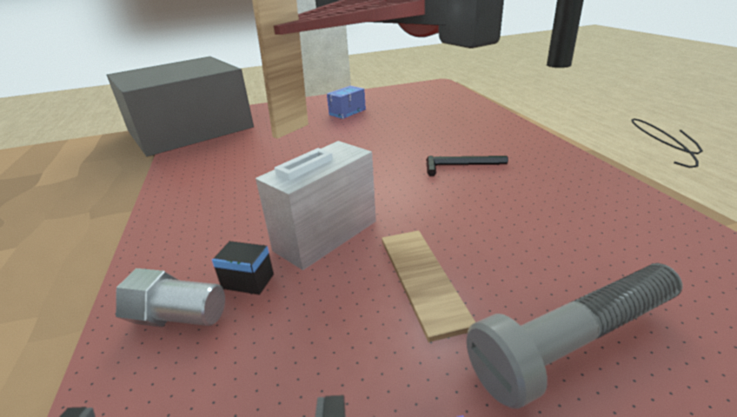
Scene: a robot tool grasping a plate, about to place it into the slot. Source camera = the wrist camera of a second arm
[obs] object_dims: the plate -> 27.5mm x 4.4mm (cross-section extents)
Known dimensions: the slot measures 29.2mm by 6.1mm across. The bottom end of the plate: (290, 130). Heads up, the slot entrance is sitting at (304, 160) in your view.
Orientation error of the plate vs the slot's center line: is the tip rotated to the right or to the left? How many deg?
left, 2°
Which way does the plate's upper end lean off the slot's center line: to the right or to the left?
right
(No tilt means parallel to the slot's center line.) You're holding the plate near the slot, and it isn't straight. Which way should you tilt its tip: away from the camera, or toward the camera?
toward
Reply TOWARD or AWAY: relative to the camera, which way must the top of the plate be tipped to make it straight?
AWAY
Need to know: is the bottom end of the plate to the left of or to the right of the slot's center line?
left
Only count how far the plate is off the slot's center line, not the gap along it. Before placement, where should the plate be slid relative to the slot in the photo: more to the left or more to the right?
It should be slid more to the right.
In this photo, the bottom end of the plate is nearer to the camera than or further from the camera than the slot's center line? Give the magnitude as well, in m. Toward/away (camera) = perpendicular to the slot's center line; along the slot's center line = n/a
further, 0.0088 m
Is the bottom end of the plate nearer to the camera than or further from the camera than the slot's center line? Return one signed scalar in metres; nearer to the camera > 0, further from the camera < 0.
-0.0088
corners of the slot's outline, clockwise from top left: (283, 166), (317, 151), (323, 153), (289, 169)
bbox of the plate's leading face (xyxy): [272, 123, 308, 138]
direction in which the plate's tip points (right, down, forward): [0.00, 0.82, 0.57]
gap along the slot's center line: 0.0176 m
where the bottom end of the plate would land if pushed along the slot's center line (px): (295, 155)
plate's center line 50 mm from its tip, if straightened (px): (277, 49)
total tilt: 4°
